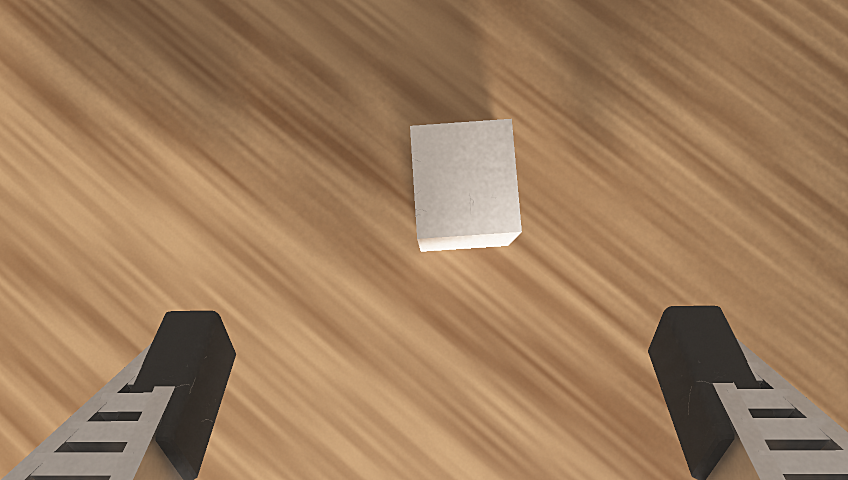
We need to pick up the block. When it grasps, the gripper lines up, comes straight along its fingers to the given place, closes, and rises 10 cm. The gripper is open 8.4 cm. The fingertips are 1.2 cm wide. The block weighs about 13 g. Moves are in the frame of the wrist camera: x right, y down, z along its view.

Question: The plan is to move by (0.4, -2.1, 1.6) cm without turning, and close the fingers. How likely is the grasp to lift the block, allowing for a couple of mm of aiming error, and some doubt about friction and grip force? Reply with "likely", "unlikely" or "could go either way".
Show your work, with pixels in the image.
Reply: Open fingertips: (272, 231) and (643, 226)
Their height above the table: 2.0 cm
Way in: clear.
The fingers overlap it by 0.5 cm from their tips.
Width at the pads: 2.2 cm
Once gripped, the pads press on it head-on.
Weight: about 13 g
Center of mass: (462, 190)
The pads can hold that.
Answer: likely

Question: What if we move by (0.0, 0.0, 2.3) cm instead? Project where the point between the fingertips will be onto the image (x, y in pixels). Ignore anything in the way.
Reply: (437, 315)

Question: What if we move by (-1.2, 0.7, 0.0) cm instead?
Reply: (379, 368)

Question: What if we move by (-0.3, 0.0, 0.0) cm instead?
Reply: (422, 331)
